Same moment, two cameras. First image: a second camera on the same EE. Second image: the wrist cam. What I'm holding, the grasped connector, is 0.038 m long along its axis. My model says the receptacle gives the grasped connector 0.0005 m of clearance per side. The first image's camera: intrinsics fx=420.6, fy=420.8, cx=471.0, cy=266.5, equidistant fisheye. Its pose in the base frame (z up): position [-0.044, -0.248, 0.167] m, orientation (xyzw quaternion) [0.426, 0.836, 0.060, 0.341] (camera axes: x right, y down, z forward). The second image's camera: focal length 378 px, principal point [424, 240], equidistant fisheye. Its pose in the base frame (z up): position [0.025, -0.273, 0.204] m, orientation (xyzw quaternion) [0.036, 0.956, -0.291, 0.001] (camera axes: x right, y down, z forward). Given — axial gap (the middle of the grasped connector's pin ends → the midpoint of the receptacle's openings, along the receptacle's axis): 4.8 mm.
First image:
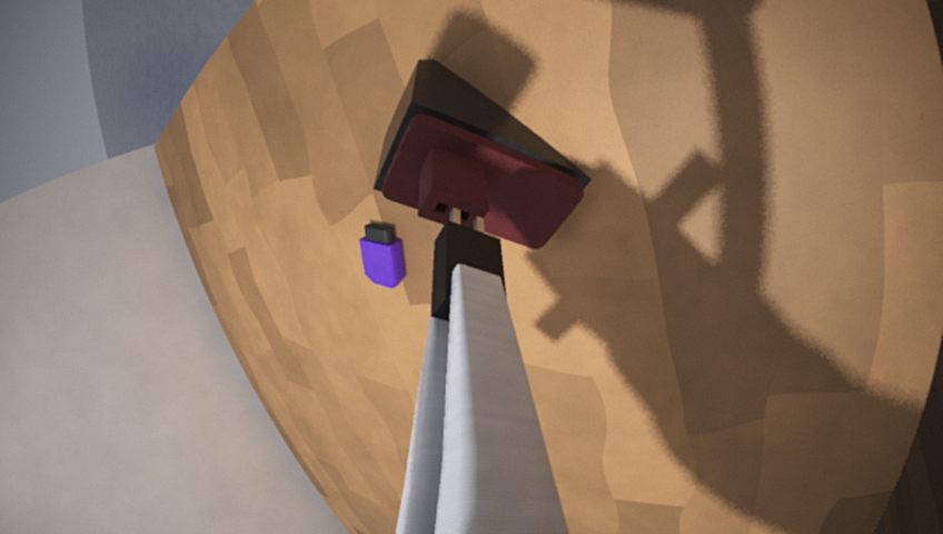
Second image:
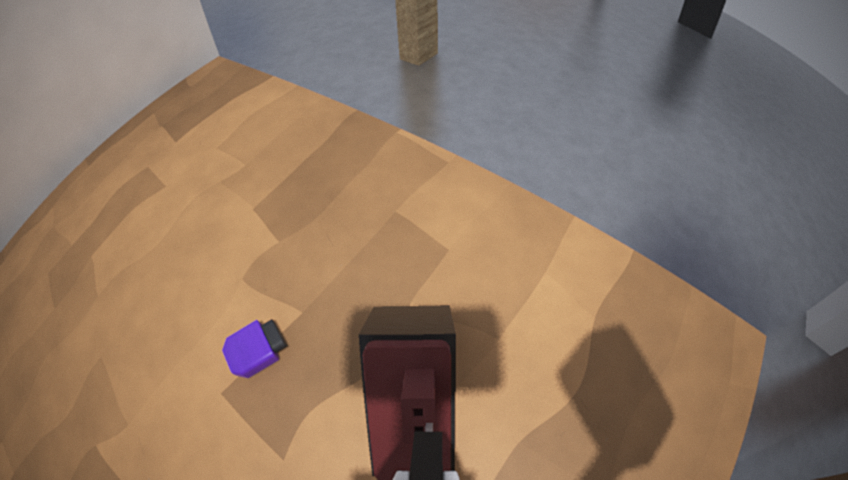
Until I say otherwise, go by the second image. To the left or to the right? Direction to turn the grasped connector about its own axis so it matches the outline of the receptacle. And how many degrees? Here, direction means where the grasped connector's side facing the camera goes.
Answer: 0°
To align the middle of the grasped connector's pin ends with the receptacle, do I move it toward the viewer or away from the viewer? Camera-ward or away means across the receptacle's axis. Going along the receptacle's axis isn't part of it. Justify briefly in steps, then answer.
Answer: The second image: tip at [429, 435], receptacle at [418, 422]
The first image: tip at [466, 215], receptacle at [453, 212]
Let g be the gap along the axis, d the offset away from the second image's camera, and s the offset to the right in the second image
s ≈ 4.0 mm
In the second image it looks 4.7 mm out along the axis: 0.54 g + 0.84 d - 0.02 s = 4.7
In the first image it looks 4.2 mm across the axis (right is positive): 0.88 d + 0.48 s = 4.2
Solving: g = 4.8 mm, d = 2.6 mm
Answer: Toward
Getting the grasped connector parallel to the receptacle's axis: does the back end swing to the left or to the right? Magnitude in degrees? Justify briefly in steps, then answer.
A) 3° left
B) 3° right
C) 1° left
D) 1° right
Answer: Tip at [429, 435]
20 mm back along its center line: [428, 468]
If it were straight, that would be at [429, 469]
The difference has a component of 1.7 px to the left
At about 3.23 px/mm, that's 1.7 / 3.23 = 0.5 mm
Its back end leans asin(0.5 / 20) = 1° that way, so its tip points to the right
Answer: D
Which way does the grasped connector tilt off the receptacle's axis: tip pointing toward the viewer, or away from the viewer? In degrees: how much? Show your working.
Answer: Tip at [429, 435]
20 mm back along its center line: [428, 468]
If it were straight, that would be at [429, 469]
The difference has a component of 0.9 px toward the viewer
At about 2.34 px/mm, that's 0.9 / 2.34 = 0.4 mm
Its back end leans asin(0.4 / 20) = 1° that way, so its tip points away from the viewer
Answer: 1° away
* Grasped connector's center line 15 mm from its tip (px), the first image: [467, 250]
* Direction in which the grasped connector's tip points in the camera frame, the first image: [-0.02, -0.73, 0.68]
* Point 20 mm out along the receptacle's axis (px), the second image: [417, 454]
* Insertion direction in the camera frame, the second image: [0.01, -0.09, 1.00]
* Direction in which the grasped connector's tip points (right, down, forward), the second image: [0.04, -0.07, 1.00]
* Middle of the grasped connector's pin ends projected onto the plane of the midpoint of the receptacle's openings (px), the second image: [429, 427]
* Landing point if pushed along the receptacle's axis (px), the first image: [466, 206]
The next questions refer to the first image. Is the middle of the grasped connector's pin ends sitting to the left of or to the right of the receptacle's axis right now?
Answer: Right
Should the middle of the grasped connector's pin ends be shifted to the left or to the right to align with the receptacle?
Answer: Left
